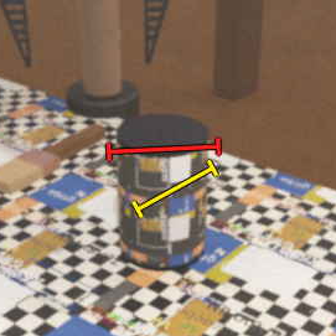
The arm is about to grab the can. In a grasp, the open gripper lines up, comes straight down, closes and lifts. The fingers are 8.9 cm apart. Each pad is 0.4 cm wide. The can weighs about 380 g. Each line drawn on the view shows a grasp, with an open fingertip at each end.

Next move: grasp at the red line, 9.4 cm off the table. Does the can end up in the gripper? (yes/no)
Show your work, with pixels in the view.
Open fingertips: [109, 151] and [218, 146]
Way in: clear.
The fingers overlap it by 1.6 cm from their tips.
Width at the pads: 7.3 cm
Once gripped, the pads press on it head-on.
Weight: about 380 g
Center of mass: [162, 192], 0.1 cm horizontally from the middle of where it's gripped
The pads can hold that.
Answer: yes
